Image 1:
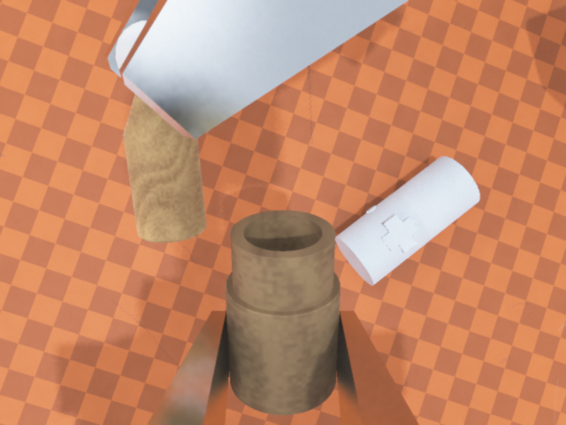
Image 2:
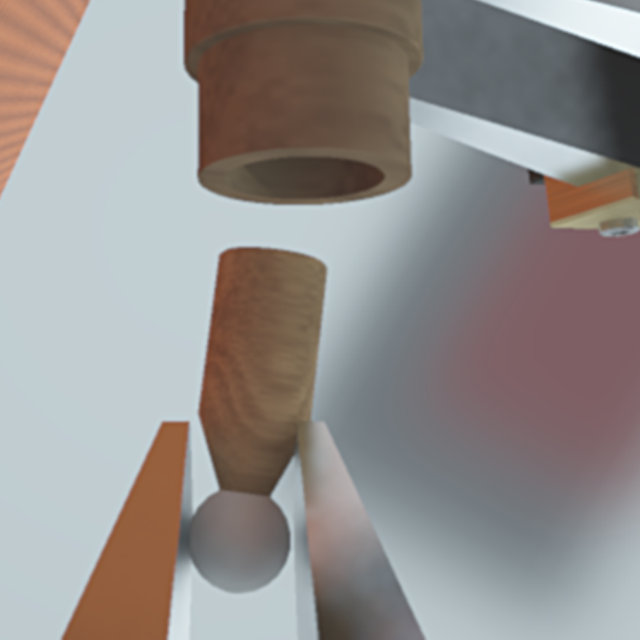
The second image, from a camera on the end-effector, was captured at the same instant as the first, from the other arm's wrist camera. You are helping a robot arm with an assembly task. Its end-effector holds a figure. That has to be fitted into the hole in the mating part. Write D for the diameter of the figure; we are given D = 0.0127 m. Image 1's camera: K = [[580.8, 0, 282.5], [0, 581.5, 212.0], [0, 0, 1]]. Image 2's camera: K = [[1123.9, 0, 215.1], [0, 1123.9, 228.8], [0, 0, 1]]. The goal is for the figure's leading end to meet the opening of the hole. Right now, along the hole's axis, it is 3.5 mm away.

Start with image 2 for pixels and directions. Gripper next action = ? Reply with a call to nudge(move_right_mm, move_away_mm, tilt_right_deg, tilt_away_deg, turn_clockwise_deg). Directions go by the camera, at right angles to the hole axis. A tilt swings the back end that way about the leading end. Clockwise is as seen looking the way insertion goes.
nudge(3.3, -21.2, 7, 0, 0)
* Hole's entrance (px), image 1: (282, 232)
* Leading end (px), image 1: (172, 231)
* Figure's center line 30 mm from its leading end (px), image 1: (151, 64)
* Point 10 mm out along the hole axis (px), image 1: (282, 185)
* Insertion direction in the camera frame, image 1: [0.00, 0.91, 0.42]
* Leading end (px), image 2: (273, 258)
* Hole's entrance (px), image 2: (304, 179)
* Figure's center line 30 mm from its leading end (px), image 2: (240, 525)
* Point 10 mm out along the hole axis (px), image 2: (305, 280)
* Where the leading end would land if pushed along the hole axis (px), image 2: (273, 229)
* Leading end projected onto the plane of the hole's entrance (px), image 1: (174, 247)
